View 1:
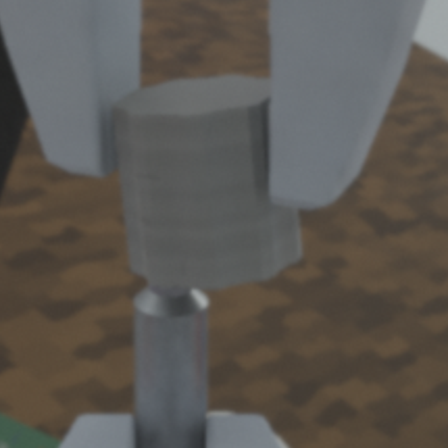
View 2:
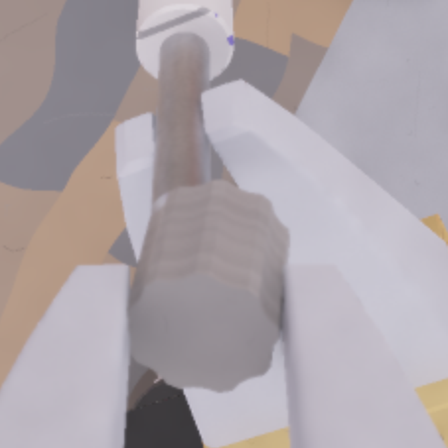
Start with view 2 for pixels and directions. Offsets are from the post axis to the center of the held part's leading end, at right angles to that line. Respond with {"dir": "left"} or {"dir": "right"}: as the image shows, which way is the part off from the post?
{"dir": "right"}
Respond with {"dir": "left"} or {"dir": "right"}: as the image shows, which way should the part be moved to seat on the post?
{"dir": "left"}
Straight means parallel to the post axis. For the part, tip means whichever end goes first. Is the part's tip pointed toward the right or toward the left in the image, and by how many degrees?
Toward the right, 7°
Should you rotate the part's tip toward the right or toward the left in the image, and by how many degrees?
Toward the left, 7°
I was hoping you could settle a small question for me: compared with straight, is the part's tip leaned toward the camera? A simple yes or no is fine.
No
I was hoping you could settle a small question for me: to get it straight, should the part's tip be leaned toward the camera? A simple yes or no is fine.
Yes
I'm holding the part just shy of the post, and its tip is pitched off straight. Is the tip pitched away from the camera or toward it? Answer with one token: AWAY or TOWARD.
AWAY
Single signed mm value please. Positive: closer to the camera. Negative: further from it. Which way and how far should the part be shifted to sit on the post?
-0.8
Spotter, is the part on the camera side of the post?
Yes
